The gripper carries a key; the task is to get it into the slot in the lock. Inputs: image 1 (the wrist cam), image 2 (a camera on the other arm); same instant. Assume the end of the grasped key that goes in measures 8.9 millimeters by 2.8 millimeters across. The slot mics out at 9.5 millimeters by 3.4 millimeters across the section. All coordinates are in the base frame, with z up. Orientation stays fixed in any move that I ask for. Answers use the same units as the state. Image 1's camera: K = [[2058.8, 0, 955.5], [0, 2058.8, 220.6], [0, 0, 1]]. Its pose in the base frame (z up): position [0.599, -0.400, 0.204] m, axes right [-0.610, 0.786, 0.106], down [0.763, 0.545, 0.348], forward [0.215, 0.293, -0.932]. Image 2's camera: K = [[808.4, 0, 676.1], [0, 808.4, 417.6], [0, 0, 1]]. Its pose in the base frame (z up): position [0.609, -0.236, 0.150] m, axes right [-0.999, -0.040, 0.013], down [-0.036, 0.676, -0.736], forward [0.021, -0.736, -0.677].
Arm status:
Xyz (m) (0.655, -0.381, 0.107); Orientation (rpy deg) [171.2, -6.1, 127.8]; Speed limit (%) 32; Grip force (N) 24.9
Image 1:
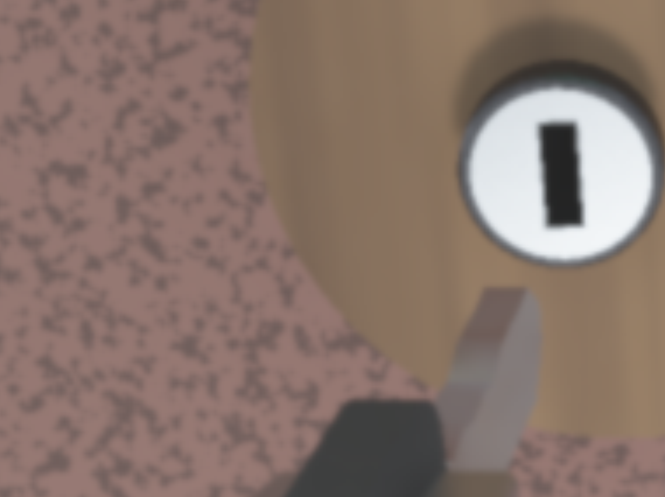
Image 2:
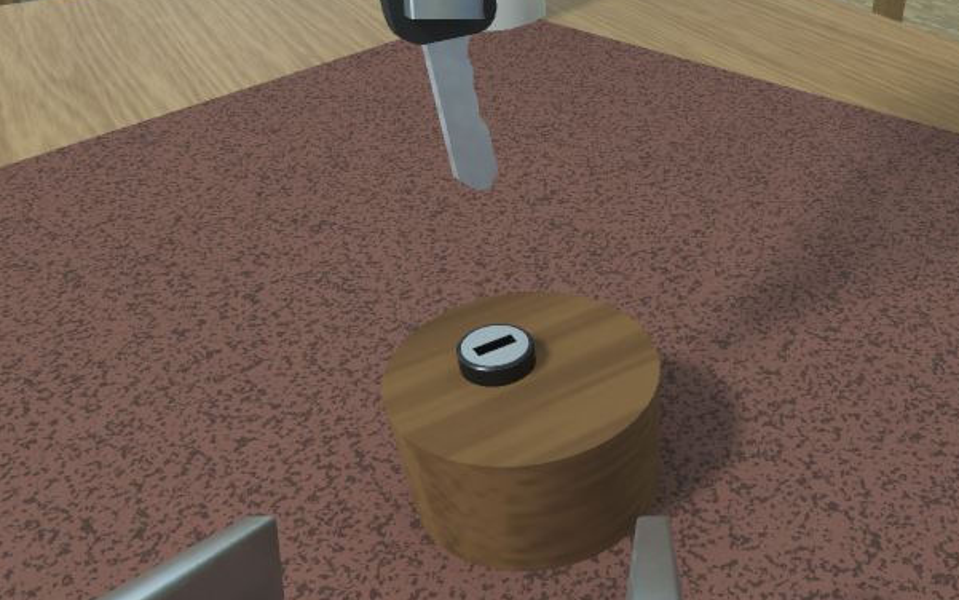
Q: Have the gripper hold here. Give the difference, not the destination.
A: (0.000, 0.000, 0.000)
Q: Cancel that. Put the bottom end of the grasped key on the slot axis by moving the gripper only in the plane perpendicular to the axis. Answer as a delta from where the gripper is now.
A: (0.002, 0.002, 0.000)
